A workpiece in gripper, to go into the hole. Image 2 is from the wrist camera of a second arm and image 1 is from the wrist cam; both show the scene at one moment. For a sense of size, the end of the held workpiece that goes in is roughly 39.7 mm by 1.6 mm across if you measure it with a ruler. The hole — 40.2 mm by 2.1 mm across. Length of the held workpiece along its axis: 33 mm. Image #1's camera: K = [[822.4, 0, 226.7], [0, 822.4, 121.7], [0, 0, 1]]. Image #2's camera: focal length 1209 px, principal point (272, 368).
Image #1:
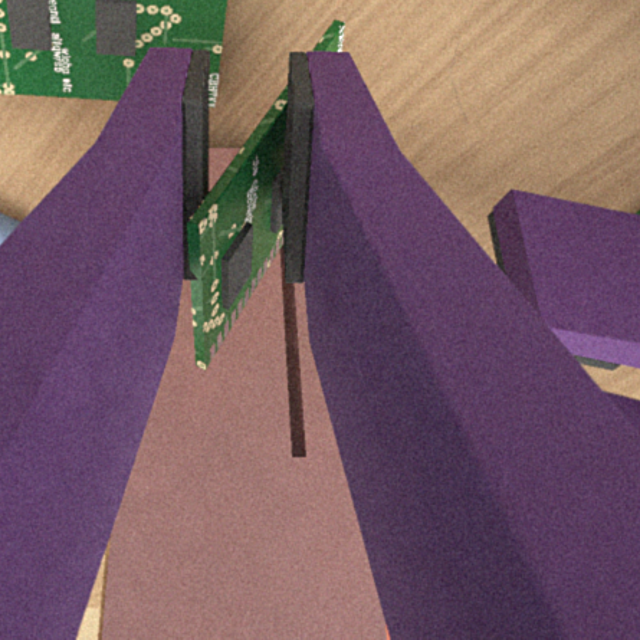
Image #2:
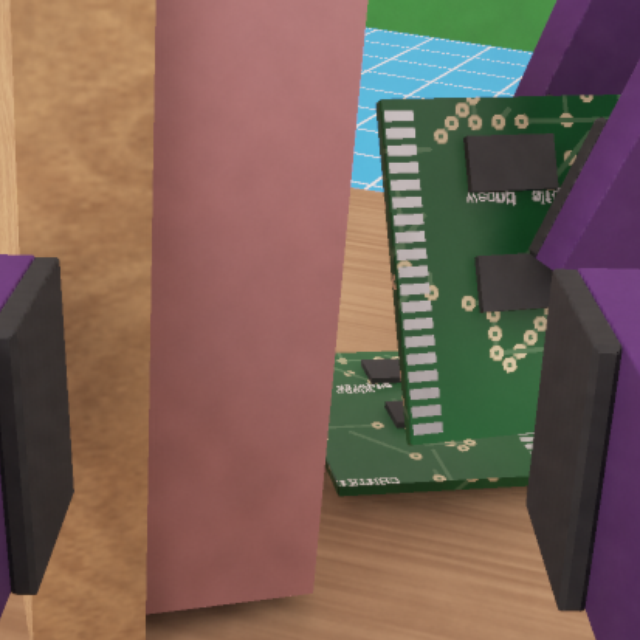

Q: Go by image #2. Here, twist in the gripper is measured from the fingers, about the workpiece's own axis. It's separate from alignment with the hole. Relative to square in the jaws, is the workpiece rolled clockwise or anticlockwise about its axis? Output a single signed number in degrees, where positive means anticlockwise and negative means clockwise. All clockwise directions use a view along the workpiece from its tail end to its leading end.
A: -27
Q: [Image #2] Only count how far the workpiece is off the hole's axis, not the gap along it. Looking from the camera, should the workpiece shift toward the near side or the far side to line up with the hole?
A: Near side
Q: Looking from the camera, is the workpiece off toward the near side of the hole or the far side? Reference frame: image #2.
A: Far side
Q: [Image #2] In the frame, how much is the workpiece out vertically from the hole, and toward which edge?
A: 3.1 mm, toward the bottom edge
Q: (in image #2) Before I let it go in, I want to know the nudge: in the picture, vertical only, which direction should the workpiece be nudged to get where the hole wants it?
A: Up
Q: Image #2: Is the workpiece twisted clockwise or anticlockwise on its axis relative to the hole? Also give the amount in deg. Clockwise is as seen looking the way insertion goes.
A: 29° clockwise
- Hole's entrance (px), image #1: (291, 330)
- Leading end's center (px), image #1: (265, 262)
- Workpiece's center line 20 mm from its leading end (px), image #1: (270, 179)
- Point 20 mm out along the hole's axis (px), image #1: (300, 258)
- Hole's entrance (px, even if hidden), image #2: (313, 248)
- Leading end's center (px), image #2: (392, 272)
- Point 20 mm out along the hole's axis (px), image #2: (484, 240)
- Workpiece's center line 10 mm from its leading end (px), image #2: (472, 267)
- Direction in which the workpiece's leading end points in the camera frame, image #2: [-0.96, 0.08, -0.28]
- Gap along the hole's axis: 11.3 mm
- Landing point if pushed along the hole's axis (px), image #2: (298, 277)
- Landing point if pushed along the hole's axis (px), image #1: (262, 301)
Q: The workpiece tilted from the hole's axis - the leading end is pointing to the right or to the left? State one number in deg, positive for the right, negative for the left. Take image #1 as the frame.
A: 1
